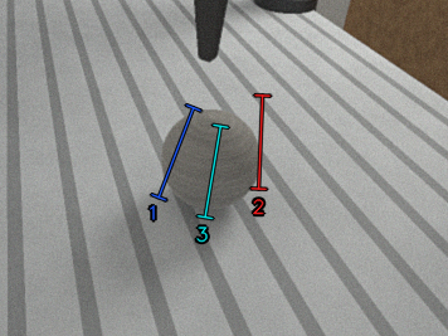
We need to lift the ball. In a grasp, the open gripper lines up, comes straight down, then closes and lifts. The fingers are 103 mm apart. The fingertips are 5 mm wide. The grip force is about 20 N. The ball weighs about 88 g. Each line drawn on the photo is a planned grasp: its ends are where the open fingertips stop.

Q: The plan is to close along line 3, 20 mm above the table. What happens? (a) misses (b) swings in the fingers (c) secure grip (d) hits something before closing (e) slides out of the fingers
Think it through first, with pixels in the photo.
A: Open fingertips: [205, 217] and [220, 126]
Way in: clear.
The fingers overlap it by 45 mm from their tips.
Width at the pads: 64 mm
Once gripped, the pads press on it head-on.
Weight: about 88 g
Center of mass: [210, 159], 2 mm horizontally from the middle of where it's gripped
The pads can hold that.
Answer: c
